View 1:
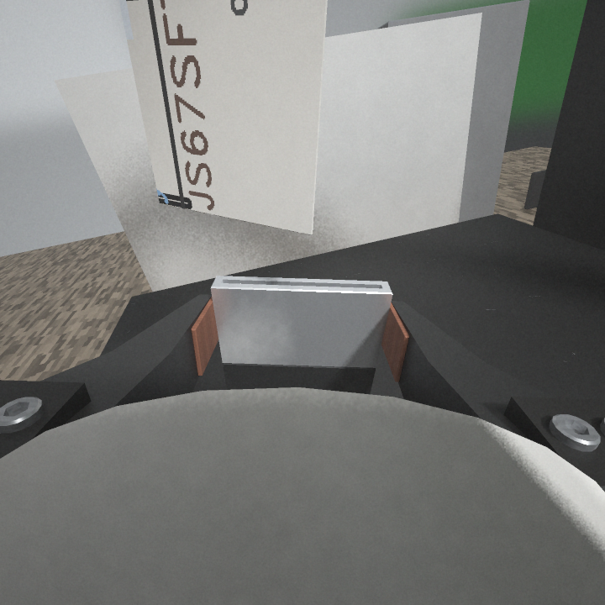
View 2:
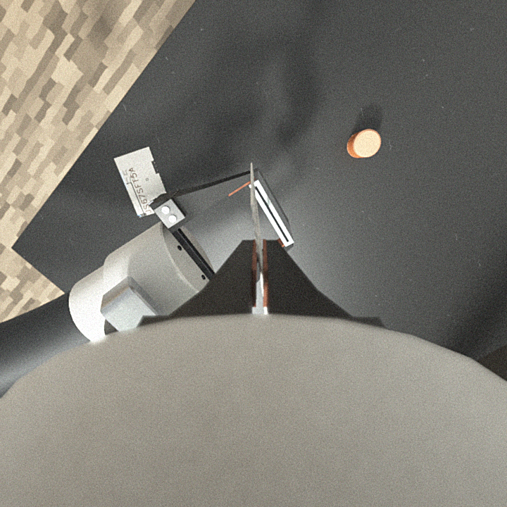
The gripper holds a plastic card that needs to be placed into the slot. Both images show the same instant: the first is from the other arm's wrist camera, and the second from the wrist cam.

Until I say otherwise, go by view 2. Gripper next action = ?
Roll the plastic card 24° counterclockwise, as seen from its tail end. Move the plastic card 11.8 mm right and 19.2 mm farther from the camera. Then slide it straight in.

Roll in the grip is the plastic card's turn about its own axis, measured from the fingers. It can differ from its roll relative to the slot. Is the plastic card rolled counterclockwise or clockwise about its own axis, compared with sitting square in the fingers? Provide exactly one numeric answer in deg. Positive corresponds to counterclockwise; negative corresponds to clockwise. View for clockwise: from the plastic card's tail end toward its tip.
6

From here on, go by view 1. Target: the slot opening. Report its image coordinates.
(302, 283)

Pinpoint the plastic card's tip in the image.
(229, 217)

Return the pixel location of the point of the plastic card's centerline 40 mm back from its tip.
(214, 47)

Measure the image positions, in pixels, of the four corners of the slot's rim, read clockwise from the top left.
(222, 279), (381, 284), (382, 288), (220, 283)

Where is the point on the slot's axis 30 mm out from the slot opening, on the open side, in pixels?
(304, 196)

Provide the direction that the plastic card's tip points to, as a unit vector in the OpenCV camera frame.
[-0.04, 0.84, 0.54]

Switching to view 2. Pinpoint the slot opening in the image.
(272, 215)

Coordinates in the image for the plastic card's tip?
(256, 202)

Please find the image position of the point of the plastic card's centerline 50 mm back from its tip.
(257, 231)

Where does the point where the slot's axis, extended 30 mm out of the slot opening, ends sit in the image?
(274, 230)

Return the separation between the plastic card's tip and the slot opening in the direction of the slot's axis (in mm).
23.3 mm

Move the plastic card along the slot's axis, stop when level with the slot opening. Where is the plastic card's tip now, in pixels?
(256, 193)

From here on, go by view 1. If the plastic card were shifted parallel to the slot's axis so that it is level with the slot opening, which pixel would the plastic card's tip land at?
(236, 284)

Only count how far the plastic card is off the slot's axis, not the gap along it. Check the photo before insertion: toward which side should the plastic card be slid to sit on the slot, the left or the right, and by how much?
The right, 22.5 mm

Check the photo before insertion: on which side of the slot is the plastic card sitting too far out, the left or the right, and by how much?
The left, 22.5 mm
